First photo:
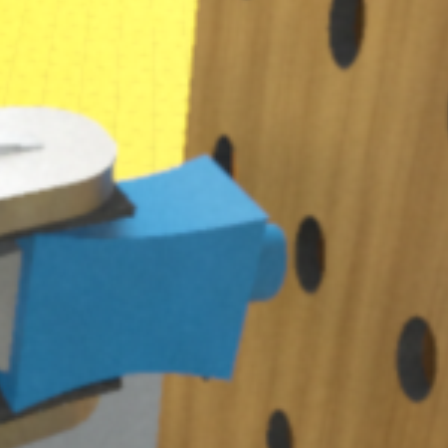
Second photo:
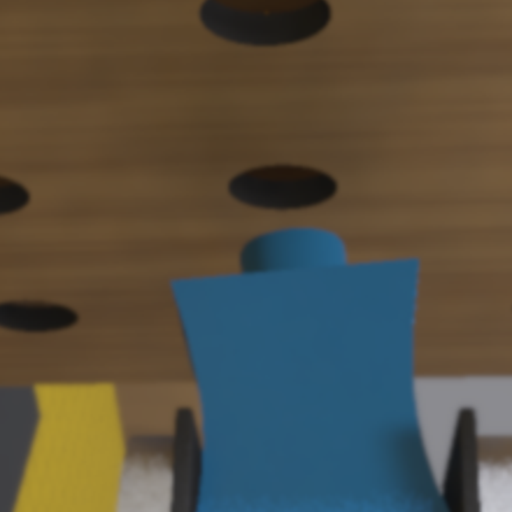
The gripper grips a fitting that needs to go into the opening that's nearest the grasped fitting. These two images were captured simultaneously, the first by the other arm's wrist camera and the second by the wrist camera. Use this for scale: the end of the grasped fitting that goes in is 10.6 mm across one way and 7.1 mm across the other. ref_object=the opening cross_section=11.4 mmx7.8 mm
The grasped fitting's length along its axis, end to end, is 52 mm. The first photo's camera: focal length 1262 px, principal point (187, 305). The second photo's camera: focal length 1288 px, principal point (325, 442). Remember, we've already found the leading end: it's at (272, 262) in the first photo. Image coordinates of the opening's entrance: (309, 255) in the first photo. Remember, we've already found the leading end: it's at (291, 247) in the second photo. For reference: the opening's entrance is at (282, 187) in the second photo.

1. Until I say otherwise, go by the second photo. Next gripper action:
Tilt the fitting's tail end 5° to the left, pivoting on its leading end. Move the fitting 0.9 mm to the left and 1.2 mm nearer to the camera. Then push it straight in.
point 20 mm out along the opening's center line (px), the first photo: (171, 281)
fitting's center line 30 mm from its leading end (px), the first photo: (52, 284)
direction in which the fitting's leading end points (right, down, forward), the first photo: [0.89, -0.10, 0.45]
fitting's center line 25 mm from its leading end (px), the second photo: (314, 472)
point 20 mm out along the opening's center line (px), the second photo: (281, 359)
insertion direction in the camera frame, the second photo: [-0.01, -0.91, 0.42]
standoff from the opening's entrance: 6.5 mm
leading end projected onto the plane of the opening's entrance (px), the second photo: (291, 195)
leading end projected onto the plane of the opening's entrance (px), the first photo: (315, 254)
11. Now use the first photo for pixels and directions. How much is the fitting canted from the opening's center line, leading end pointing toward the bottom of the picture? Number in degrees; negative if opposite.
4
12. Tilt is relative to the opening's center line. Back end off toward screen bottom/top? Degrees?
Toward screen top, 4°
